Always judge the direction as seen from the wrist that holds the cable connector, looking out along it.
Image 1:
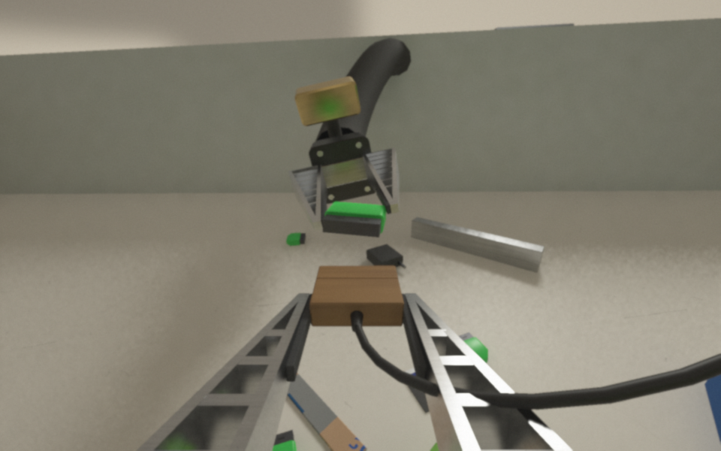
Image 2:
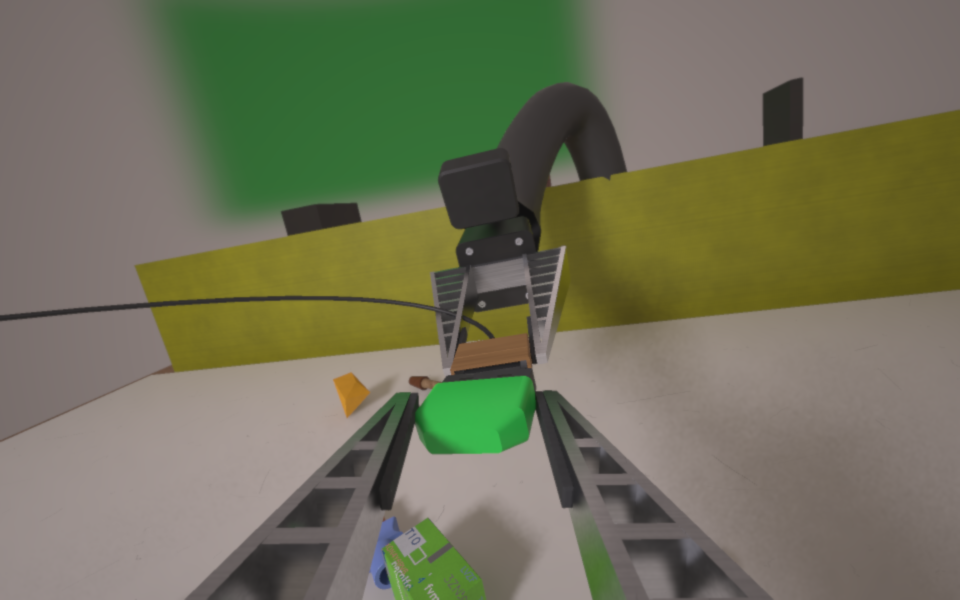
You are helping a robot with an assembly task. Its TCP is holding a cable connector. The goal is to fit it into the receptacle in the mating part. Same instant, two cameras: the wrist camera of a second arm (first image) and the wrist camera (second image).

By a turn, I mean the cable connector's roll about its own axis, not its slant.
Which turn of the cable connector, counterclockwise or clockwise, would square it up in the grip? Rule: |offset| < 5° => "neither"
clockwise
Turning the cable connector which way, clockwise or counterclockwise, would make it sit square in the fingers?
clockwise
